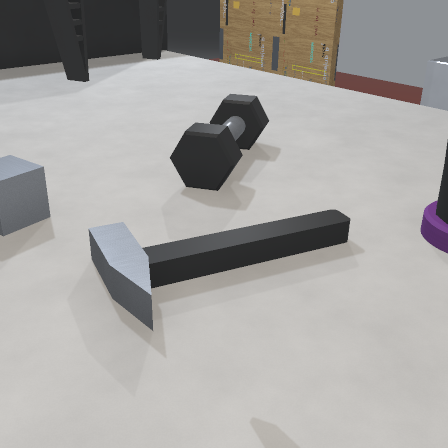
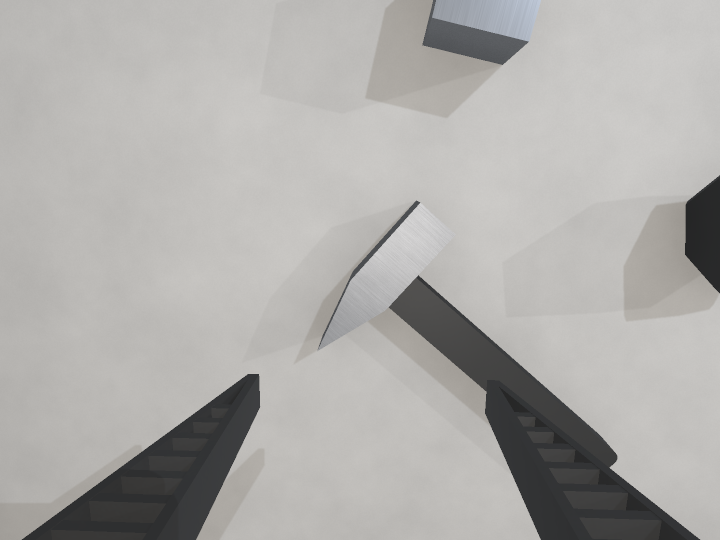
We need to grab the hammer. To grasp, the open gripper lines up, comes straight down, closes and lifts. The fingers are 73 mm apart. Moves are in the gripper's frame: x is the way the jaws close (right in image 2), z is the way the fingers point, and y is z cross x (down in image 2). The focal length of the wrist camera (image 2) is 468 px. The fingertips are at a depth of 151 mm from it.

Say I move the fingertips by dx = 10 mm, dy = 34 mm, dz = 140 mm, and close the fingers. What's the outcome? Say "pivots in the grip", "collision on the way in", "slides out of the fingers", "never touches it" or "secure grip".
collision on the way in

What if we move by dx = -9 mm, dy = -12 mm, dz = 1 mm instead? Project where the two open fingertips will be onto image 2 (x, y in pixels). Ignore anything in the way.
(232, 353) and (460, 359)

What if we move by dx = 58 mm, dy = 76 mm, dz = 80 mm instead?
(412, 460) and (554, 465)

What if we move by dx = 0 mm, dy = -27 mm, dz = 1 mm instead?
(257, 308) and (490, 313)
